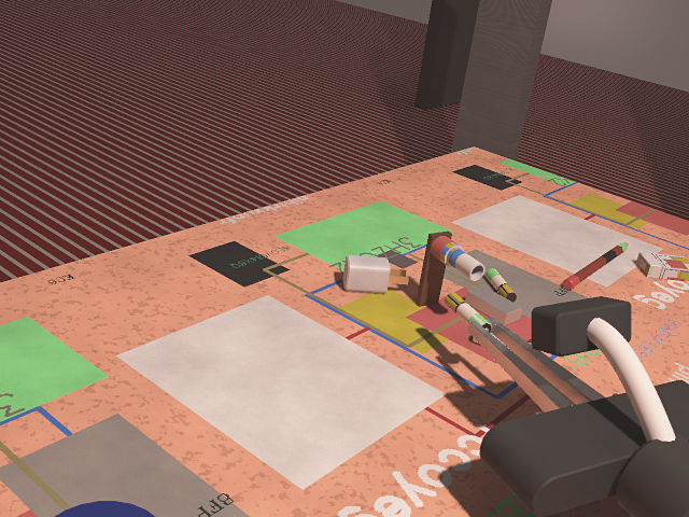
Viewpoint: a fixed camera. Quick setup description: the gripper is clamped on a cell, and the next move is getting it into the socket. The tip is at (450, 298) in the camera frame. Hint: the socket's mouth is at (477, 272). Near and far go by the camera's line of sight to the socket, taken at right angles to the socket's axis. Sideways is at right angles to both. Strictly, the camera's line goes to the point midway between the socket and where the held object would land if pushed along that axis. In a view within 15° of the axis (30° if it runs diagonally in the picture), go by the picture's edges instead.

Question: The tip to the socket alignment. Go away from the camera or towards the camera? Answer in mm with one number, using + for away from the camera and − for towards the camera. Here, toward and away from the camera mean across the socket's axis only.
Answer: 19

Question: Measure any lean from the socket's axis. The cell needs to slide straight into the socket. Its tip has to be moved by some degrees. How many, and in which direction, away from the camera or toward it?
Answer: 4 degrees, toward the camera.

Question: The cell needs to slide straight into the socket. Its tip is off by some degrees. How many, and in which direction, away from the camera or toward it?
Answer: 4 degrees, away from the camera.
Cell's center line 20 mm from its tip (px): (466, 312)
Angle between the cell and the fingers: 1°
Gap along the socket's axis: 11 mm
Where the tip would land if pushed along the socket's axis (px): (441, 291)
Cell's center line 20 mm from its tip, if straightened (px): (468, 312)
